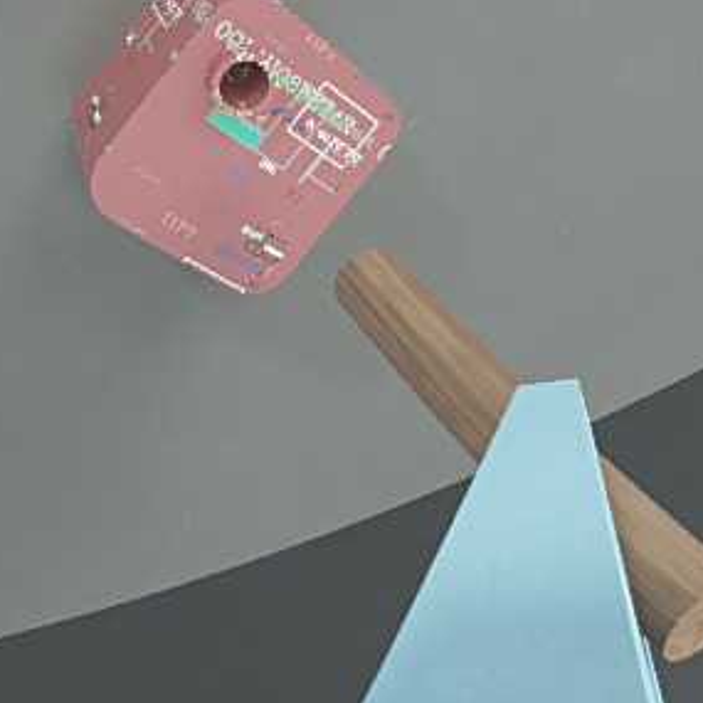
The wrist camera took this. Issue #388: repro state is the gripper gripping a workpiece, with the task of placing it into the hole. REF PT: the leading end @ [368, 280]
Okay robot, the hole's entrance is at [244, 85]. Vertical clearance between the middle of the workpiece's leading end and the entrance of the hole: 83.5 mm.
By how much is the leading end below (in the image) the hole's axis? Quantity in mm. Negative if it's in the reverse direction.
2.5
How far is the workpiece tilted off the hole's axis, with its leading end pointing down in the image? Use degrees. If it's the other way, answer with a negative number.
1
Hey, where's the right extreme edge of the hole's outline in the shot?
[269, 79]
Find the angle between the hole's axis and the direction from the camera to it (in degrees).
27°
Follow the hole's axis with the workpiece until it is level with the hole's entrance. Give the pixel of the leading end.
[232, 98]
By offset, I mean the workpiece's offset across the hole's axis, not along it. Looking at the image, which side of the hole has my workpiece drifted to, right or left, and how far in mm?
Left, 3.5 mm
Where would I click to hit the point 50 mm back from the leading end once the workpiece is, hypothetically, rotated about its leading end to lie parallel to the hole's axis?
[527, 470]
